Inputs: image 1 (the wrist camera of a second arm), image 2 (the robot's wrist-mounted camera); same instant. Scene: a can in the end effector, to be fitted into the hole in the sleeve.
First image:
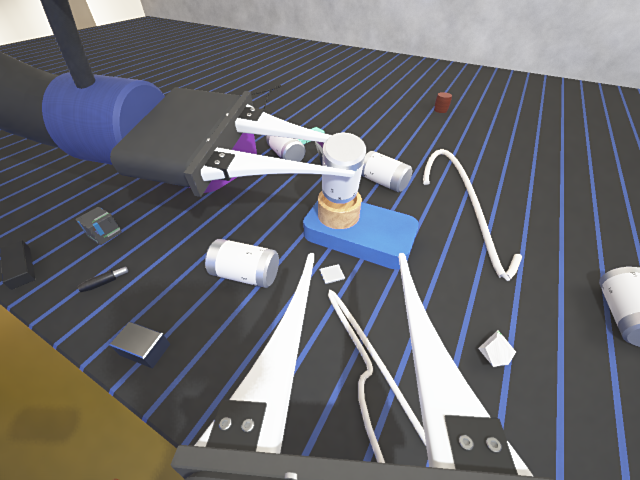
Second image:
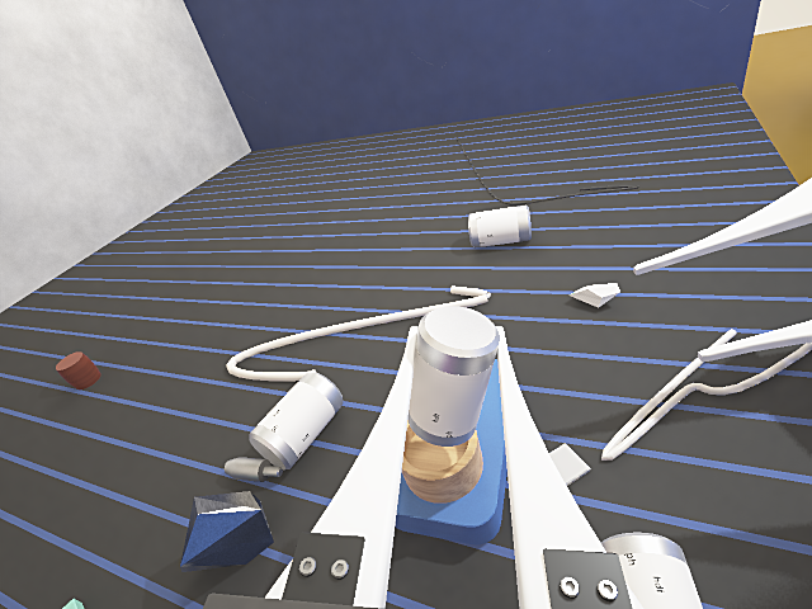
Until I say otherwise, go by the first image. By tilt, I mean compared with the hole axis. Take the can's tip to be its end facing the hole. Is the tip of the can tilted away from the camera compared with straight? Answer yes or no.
yes
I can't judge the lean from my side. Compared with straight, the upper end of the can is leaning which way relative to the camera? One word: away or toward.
toward
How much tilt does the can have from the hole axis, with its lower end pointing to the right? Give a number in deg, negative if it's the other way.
-2
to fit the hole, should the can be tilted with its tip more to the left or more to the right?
right
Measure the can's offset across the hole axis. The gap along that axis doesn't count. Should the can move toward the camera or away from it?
away
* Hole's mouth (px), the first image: x=339, y=198
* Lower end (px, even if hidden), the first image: x=339, y=189
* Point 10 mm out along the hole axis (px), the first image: x=340, y=189
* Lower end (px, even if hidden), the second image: x=441, y=420
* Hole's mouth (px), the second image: x=434, y=439
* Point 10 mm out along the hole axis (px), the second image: x=430, y=427
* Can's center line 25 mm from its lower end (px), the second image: x=449, y=380
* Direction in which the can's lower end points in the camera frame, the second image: [-0.09, 0.83, 0.56]
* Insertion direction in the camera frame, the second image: [0.24, 0.78, 0.58]
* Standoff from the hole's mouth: 13.5 mm
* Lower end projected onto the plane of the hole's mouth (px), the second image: x=446, y=438
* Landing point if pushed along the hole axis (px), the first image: x=338, y=201
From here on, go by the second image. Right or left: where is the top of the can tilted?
right
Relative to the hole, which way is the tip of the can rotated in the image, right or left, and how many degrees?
Left, 19 degrees
